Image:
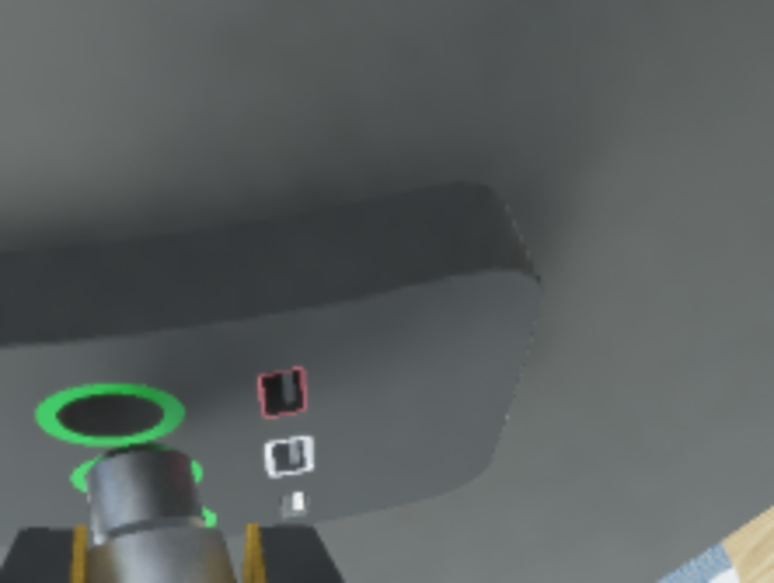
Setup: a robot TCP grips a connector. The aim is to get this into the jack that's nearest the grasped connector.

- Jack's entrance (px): (110, 416)
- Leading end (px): (135, 456)
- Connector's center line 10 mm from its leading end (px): (148, 521)
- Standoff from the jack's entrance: 5.4 mm
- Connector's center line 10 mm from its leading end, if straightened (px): (138, 521)
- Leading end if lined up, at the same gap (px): (111, 450)
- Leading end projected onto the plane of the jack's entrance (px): (133, 422)

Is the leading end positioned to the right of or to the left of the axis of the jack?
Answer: Right

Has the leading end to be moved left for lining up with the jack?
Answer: Yes

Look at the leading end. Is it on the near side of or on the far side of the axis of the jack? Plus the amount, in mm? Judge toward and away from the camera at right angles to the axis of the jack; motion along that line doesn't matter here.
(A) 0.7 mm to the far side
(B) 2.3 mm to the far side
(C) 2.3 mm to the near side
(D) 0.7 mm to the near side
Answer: B

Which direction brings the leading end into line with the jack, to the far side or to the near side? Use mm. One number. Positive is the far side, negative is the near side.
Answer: -2.3

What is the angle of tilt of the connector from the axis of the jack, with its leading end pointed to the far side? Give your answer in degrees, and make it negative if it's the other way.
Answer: -2
